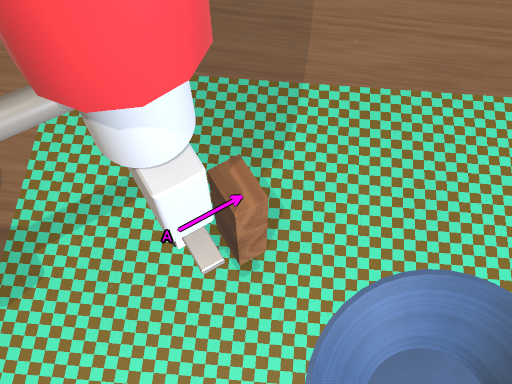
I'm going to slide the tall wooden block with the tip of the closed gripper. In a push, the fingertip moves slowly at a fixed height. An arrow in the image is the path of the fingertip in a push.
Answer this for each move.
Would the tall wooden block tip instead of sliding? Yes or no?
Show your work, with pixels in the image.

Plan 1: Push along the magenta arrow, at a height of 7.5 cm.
Center of mass: [239, 214]
Path: [179, 229] to [240, 196]
The push is 7.5 cm up, and the edge of the base is 1.1 cm past the center of mass.
Tipping takes table friction over about 0.1, and most tables have more.
Answer: Yes
